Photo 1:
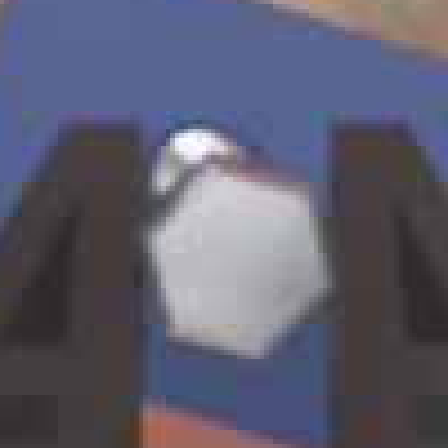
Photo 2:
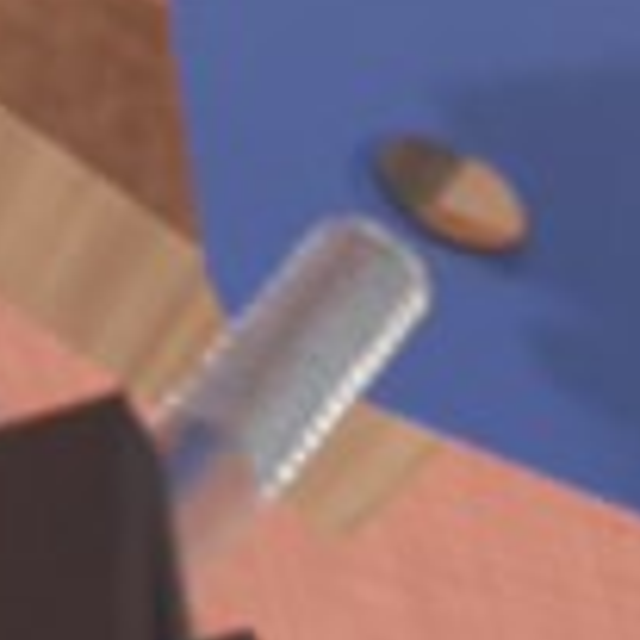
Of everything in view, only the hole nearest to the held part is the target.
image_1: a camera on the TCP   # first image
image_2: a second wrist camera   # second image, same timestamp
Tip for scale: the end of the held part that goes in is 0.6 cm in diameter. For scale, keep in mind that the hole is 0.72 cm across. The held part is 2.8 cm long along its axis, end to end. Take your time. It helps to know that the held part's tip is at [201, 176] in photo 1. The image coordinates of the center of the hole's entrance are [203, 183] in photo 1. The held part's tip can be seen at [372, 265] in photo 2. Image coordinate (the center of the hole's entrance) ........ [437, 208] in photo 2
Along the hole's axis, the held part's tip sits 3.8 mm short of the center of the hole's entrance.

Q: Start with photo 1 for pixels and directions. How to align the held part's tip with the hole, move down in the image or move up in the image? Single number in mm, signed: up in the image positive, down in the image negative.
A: -1.2

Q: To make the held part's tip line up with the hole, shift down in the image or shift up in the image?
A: Down

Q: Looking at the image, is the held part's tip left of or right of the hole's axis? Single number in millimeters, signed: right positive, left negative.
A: 0.0

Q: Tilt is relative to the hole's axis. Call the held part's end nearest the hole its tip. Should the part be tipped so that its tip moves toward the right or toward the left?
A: Its tip should move toward the right.
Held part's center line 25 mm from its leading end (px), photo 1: [235, 252]
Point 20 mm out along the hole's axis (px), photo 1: [197, 246]
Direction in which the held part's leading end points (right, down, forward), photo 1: [-0.09, -0.05, 0.99]
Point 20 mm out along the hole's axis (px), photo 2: [203, 547]
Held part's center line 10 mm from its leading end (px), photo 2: [247, 415]
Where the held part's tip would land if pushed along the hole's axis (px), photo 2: [414, 205]
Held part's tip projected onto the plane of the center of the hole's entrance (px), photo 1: [202, 166]

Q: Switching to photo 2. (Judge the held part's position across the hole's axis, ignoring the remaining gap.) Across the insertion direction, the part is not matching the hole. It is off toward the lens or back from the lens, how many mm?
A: Back from the lens, 0.8 mm.

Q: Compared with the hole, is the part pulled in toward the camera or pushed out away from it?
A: Pushed out
